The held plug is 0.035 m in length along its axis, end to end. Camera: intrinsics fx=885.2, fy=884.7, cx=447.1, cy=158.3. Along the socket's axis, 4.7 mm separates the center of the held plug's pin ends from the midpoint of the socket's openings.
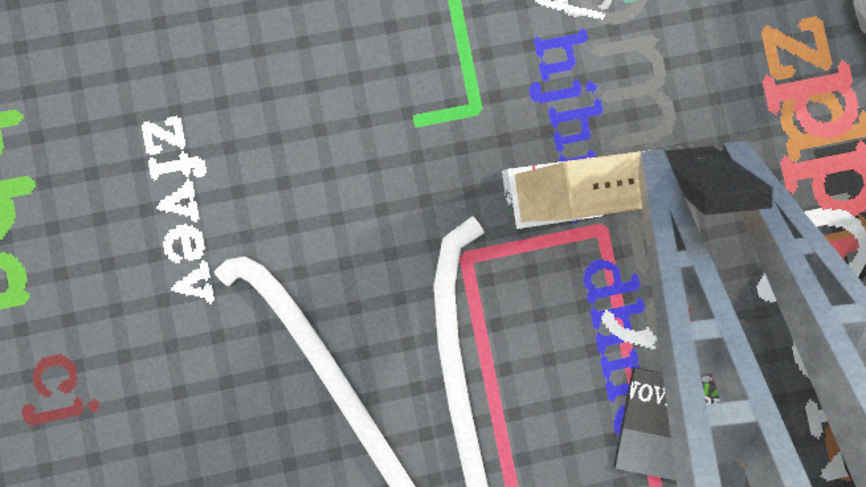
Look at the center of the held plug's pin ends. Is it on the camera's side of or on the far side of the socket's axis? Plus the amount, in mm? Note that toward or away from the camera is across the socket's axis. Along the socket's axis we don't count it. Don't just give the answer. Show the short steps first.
Leading end at x=671, y=148, socket at x=613, y=183
Gap along the axis ≈ 4.7 mm
Pushed straight in, it lands at x=661, y=150
Its miss has a component of 53.1 px away from the camera
Scale that way ≈ 4.63 px/mm
Offset = 53.1 / 4.63 = 11.5 mm
Answer: far side, 11.5 mm
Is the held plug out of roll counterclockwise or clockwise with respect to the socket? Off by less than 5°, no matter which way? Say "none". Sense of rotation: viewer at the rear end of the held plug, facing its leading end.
none
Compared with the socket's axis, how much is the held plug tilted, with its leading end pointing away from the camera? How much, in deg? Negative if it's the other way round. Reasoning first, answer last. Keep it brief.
Leading end at x=671, y=148
30 mm back along its center line: x=728, y=193
If it were straight, that would be at x=754, y=130
The difference has a component of 31.6 px towards the camera
At about 5.5 px/mm, that's 31.6 / 5.5 = 5.7 mm
Its rear end leans asin(5.7 / 30) = 11° that way, so its leading end points away from the camera
Answer: +11
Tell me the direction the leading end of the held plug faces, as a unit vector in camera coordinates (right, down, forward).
[-0.06, -0.26, 0.96]
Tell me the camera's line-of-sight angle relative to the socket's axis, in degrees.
23°
